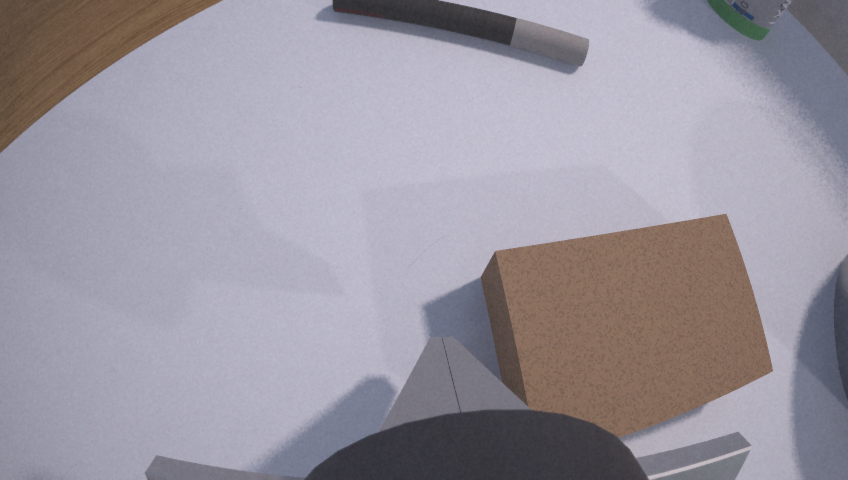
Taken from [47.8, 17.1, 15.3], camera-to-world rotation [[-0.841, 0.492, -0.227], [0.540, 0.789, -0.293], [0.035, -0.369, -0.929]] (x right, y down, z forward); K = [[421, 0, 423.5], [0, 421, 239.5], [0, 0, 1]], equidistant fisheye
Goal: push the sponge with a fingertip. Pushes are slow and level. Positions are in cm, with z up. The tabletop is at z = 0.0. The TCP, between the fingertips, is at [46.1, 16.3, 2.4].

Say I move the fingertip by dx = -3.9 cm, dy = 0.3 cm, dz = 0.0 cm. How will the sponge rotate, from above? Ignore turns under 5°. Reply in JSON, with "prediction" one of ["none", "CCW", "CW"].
{"prediction": "CW"}

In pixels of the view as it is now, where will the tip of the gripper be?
[544, 289]

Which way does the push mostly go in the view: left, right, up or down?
right

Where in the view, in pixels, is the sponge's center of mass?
[637, 328]

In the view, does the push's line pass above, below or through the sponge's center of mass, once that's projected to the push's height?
Above it
